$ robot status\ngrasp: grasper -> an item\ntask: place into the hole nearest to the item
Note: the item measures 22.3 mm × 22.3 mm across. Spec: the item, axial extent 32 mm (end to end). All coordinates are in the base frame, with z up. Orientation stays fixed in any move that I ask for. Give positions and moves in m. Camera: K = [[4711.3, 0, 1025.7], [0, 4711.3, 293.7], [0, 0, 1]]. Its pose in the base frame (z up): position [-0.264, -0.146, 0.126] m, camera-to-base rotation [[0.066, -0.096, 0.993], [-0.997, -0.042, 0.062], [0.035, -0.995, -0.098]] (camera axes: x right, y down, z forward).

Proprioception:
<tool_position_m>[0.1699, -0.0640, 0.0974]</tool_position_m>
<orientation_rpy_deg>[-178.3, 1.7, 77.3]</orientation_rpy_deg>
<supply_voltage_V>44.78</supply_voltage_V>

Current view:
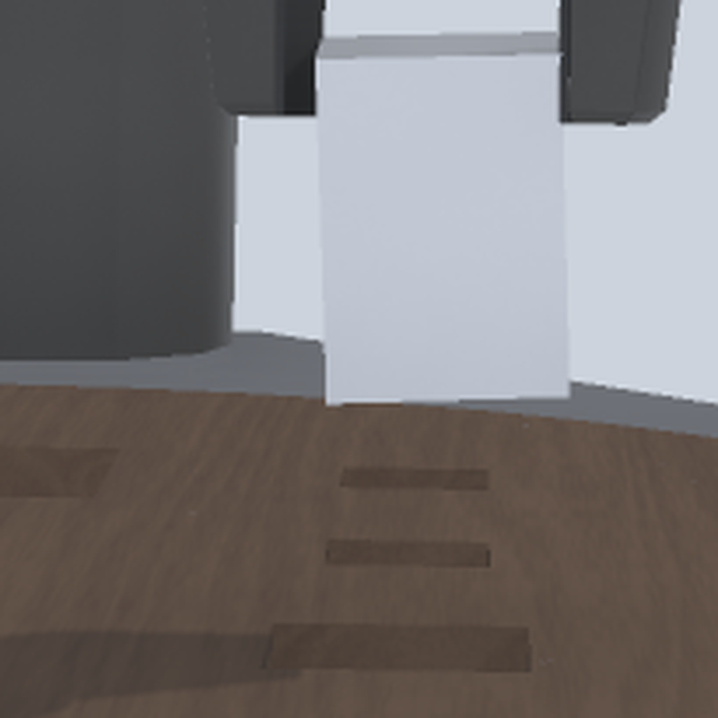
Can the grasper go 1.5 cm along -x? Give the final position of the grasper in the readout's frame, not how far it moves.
[0.1549, -0.0640, 0.0974]
